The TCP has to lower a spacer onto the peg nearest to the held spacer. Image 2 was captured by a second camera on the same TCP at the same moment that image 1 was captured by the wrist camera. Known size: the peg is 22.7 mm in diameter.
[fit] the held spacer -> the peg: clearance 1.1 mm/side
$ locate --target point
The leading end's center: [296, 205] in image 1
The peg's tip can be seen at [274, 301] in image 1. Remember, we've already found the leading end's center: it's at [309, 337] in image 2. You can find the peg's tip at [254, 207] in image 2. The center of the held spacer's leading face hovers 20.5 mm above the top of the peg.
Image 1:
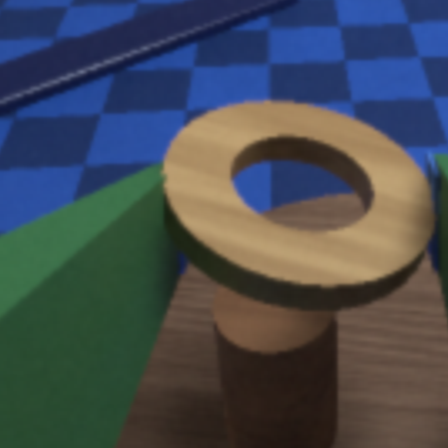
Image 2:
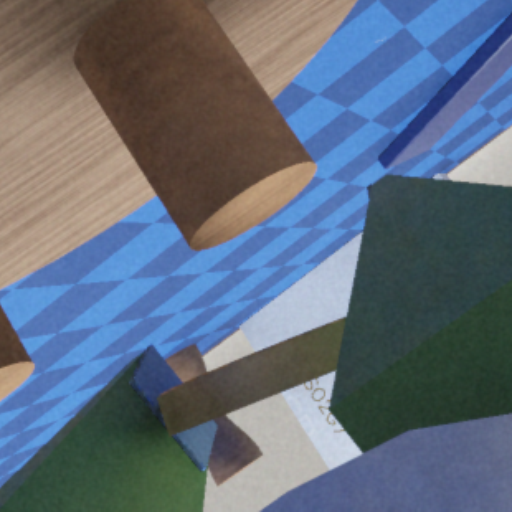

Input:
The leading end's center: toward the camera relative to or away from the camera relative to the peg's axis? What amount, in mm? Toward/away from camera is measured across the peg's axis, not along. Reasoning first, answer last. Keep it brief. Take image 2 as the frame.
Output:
Image 2: leading end at [309, 337], peg at [254, 207]
Image 1: leading end at [296, 205], peg at [274, 301]
Let g be the gap along the axis, d the offset away from image 2's camera, and s the offset to the right in image 2
s ≈ -3.9 mm
In image 2 it looks 20.7 mm out along the axis: 0.97 g + 0.24 d = 20.7
In image 1 it looks 15.6 mm out along the axis: 0.69 g + 0.68 d + 0.24 s = 15.6
Solving: g = 20.5 mm, d = 3.6 mm
=> Away, 3.6 mm

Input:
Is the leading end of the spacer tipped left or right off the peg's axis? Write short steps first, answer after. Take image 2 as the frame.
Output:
Leading end at [309, 337]
10 mm back along its center line: [333, 403]
If it were straight, that would be at [347, 395]
The difference has a component of 15.5 px left
At about 6.91 px/mm, that's 15.5 / 6.91 = 2.2 mm
Its tail end leans asin(2.2 / 10) = 13° that way, so its leading end points right
=> Right

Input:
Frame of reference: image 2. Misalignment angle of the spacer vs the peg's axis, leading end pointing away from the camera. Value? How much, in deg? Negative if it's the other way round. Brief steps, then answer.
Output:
If it were straight, the spacer would be seen about 85° from end-on
It's seen about 88° from end-on
Its tail end leans 88 - 85 = 3° away from the camera, so its leading end points toward the camera
=> -3
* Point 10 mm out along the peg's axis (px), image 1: [272, 261]
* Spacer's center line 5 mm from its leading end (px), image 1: [302, 183]
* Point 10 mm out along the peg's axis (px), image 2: [290, 261]
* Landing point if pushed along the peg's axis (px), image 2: [236, 225]
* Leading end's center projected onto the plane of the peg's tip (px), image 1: [300, 291]

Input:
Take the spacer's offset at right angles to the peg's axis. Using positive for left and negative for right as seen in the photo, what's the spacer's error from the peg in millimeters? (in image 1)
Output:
-4.8 mm
